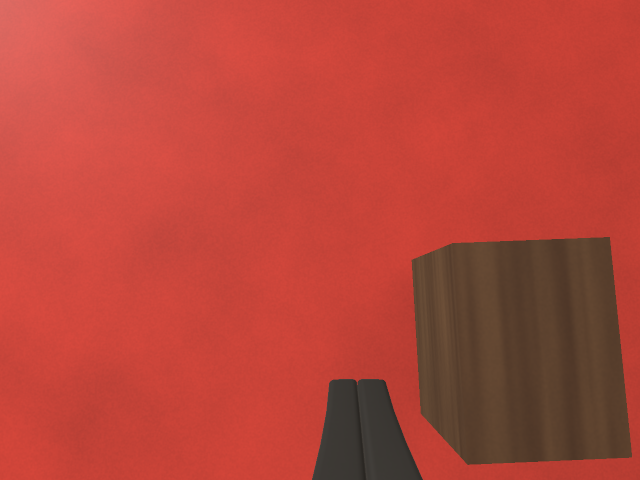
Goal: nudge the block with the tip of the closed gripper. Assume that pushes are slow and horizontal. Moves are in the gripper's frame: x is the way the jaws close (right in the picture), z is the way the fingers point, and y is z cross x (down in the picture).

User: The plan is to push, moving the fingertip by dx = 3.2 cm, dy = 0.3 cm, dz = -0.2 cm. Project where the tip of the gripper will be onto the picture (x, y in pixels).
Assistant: (489, 403)

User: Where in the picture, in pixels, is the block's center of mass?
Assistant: (500, 339)

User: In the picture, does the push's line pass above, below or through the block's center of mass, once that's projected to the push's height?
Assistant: Below it

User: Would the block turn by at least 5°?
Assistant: Yes.
